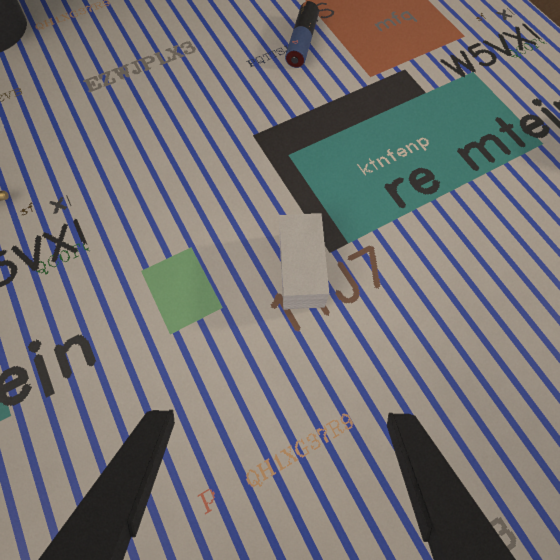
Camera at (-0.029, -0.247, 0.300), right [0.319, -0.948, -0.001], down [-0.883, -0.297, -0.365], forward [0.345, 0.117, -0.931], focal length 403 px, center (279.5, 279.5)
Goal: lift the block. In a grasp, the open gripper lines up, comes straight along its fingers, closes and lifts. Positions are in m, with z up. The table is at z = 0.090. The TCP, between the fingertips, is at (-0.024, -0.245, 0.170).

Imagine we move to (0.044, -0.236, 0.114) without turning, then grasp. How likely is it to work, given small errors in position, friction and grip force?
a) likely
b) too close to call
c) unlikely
b
